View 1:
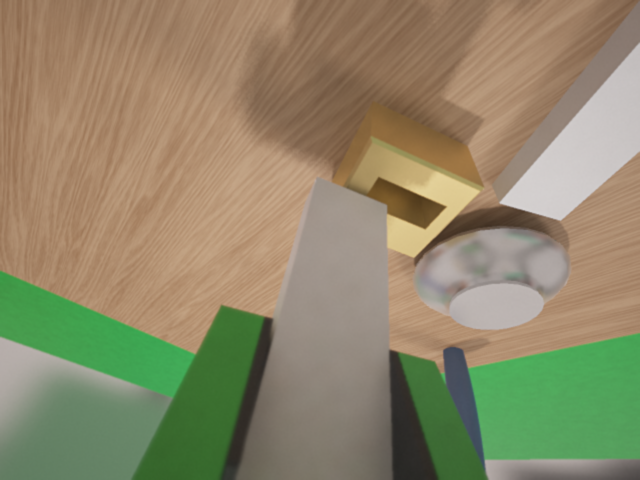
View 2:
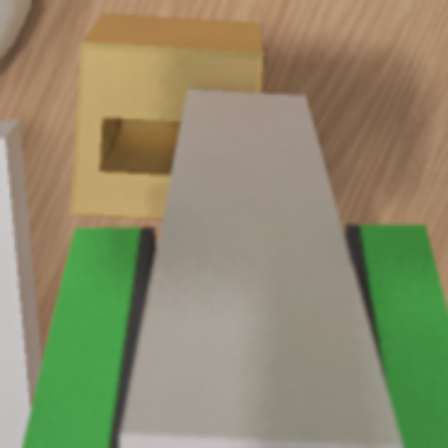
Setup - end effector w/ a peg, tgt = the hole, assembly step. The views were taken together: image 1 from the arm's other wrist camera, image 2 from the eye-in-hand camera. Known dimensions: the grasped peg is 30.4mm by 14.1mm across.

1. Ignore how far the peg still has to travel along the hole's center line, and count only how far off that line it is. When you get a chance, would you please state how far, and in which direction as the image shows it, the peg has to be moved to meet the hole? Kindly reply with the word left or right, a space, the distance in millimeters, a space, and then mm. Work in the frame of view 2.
left 21 mm
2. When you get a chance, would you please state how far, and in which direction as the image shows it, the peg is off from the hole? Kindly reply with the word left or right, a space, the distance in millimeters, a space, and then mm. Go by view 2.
right 21 mm
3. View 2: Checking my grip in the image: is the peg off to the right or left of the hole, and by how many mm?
Right, 21 mm
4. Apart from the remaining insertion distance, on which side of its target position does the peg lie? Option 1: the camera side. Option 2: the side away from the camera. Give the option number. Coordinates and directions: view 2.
1
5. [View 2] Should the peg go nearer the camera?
No
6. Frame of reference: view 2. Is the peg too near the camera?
Yes
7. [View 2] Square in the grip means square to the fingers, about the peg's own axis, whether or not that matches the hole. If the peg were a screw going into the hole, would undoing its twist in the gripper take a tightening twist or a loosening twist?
It would take a loosening twist of 4 degrees.
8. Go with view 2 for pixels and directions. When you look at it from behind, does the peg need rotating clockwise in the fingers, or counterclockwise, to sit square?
counterclockwise
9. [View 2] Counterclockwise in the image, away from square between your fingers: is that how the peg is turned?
No
